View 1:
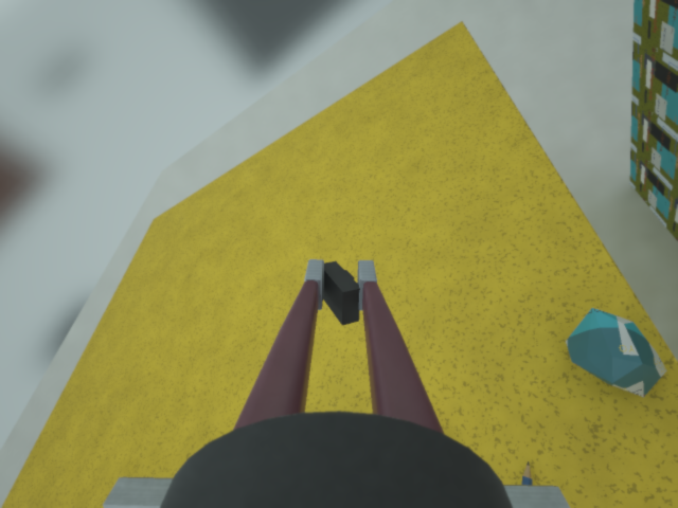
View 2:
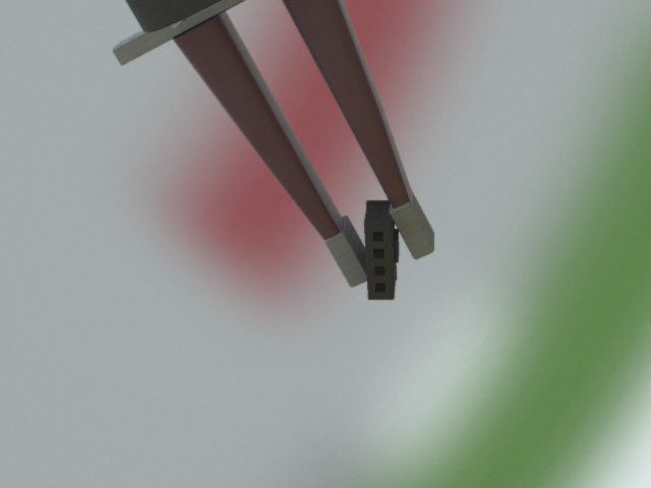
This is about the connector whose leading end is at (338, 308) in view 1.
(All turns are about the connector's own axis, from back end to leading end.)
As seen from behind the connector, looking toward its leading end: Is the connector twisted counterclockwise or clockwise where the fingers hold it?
Counterclockwise
